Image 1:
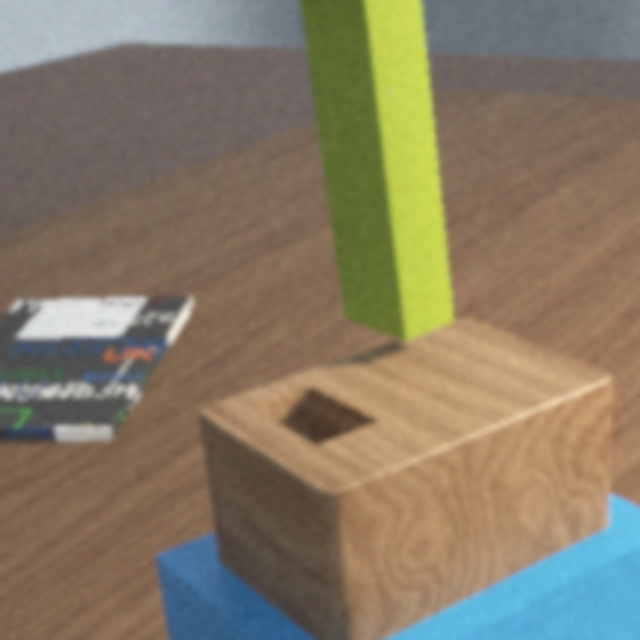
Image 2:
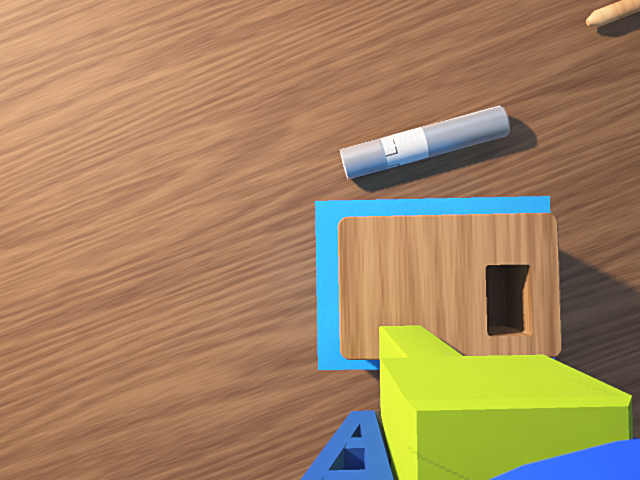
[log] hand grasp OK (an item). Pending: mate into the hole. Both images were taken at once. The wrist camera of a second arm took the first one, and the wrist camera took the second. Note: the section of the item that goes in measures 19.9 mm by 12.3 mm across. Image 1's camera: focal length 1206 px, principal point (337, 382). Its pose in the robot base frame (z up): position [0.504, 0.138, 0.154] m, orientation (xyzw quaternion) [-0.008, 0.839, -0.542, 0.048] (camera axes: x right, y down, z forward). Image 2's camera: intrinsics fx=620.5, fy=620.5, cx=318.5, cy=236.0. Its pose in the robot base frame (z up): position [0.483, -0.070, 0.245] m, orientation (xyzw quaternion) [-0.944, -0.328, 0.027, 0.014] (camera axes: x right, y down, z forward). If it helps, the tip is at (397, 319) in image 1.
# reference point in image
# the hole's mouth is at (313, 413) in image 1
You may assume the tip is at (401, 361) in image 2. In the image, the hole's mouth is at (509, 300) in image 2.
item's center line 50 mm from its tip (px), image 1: (366, 62)
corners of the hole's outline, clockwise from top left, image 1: (251, 406), (311, 385), (379, 421), (316, 445)
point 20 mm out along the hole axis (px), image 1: (304, 306)
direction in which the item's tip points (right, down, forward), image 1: [0.13, 0.90, 0.41]
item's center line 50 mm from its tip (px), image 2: (438, 406)
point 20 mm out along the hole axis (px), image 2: (529, 304)
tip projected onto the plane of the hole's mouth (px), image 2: (400, 358)
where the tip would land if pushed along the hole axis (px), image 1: (398, 339)

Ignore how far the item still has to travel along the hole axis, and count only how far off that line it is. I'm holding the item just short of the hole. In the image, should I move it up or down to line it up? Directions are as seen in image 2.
up

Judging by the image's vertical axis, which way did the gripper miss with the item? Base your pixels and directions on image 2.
Down

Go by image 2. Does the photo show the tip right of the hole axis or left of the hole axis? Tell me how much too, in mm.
left, 31.4 mm

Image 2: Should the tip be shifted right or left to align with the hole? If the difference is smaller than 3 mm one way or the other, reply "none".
right

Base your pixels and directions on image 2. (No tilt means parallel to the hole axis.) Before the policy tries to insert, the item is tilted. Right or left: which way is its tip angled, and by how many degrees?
Left, 3 degrees

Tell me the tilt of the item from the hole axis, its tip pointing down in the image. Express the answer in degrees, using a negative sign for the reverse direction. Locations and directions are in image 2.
-2

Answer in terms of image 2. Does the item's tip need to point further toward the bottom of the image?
Yes

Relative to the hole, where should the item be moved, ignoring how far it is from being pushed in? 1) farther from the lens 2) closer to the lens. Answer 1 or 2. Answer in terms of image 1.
2

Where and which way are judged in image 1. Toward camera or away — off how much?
31.6 mm away from the camera.

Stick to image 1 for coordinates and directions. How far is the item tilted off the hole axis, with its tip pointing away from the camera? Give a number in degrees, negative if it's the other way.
0
